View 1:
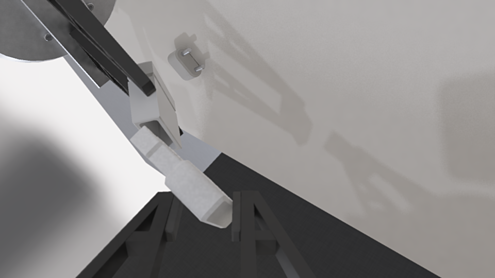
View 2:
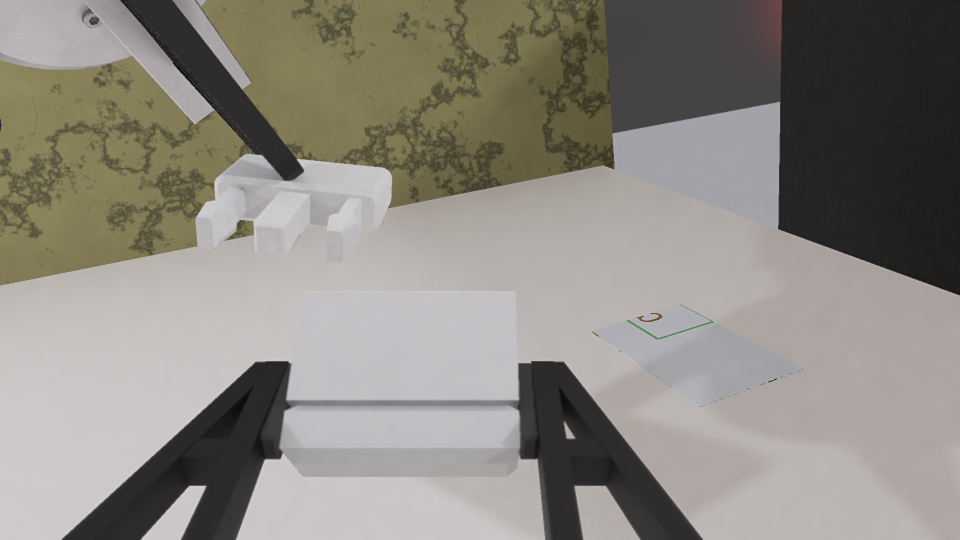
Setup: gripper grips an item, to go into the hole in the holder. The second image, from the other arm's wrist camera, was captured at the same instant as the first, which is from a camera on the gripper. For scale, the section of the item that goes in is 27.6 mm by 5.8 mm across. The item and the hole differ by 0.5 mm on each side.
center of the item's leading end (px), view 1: (152,144)
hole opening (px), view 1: (159,137)
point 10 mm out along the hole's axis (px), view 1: (163,161)
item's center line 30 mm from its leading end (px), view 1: (220,211)
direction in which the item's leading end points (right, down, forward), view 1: [-0.72, -0.63, 0.28]
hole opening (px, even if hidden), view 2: (411,305)
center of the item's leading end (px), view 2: (269,240)
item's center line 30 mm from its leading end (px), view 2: (314,182)
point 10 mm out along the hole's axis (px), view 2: (414,250)
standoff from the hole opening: 14.4 mm
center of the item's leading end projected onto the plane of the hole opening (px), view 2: (256,315)
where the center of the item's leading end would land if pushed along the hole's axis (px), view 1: (147,105)
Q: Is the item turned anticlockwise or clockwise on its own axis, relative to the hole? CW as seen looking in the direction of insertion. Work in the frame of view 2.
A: anticlockwise
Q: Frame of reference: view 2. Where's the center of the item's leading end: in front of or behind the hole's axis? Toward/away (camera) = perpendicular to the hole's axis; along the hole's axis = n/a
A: behind
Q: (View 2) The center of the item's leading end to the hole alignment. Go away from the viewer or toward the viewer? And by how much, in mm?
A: toward, 9.1 mm
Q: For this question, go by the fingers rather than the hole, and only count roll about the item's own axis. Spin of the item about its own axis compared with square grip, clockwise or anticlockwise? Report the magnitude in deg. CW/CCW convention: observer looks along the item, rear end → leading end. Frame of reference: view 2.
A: anticlockwise, 10°
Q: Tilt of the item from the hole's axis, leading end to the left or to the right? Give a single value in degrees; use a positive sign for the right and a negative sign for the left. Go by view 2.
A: -10
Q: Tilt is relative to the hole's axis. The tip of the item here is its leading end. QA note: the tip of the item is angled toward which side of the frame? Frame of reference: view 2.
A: Left
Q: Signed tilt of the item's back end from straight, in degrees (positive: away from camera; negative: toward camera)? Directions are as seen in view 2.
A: +32°
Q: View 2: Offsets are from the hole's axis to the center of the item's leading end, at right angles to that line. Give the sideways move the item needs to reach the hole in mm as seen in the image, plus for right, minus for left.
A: +23.5 mm
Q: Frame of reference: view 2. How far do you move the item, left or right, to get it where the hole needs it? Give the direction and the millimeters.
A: 23.5 mm right
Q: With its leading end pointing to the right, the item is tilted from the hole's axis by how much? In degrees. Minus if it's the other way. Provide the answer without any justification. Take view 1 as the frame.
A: -33
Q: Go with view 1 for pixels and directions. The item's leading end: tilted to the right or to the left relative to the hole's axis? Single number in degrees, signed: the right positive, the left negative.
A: -33
